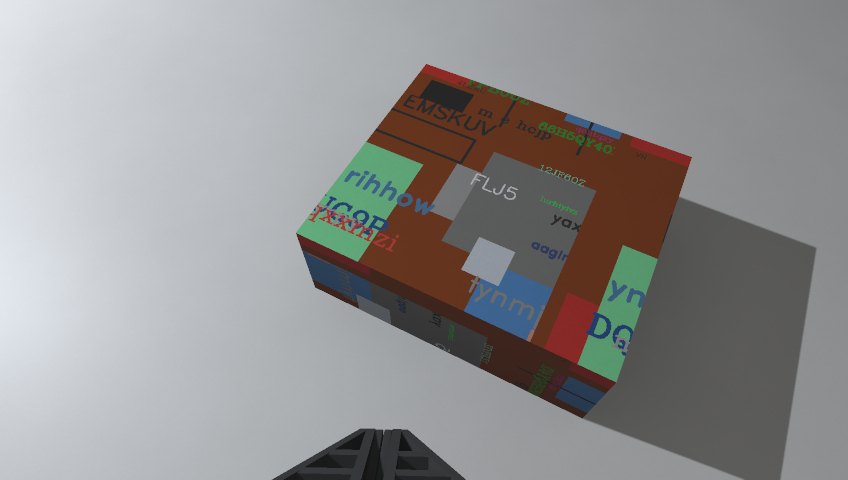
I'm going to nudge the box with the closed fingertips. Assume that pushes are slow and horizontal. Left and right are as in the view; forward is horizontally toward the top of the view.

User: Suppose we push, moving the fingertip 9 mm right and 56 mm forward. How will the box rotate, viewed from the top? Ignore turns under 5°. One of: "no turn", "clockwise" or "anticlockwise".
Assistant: clockwise

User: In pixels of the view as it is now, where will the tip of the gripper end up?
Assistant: (422, 255)

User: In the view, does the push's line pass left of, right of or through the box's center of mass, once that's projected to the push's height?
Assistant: Left of it

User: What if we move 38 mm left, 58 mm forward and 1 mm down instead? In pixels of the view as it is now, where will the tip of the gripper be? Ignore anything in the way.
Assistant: (266, 248)

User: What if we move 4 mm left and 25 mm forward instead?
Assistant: (374, 353)
